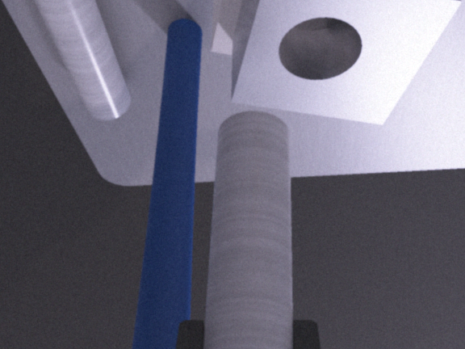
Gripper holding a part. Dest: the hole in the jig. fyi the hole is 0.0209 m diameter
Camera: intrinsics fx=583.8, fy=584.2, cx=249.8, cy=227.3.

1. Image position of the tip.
(253, 135)

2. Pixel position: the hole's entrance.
(320, 50)

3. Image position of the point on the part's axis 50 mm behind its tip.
(248, 328)

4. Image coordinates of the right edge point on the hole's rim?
(362, 47)

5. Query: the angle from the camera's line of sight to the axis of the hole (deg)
44°

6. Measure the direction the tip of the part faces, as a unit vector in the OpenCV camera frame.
[0.02, -0.85, 0.52]

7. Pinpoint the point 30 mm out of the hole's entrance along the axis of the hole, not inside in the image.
(327, 147)

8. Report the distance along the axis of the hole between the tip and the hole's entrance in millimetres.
20.5 mm

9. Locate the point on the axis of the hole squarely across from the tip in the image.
(325, 114)

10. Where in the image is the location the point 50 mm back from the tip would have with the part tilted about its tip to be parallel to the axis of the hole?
(254, 331)

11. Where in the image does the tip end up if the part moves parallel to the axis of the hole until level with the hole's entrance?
(253, 73)

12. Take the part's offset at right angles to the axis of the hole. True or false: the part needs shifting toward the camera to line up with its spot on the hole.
True

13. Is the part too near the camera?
No

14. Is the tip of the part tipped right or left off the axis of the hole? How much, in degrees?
right, 1°

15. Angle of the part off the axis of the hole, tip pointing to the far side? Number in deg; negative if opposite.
2

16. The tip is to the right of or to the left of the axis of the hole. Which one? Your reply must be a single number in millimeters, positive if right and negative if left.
-17.2
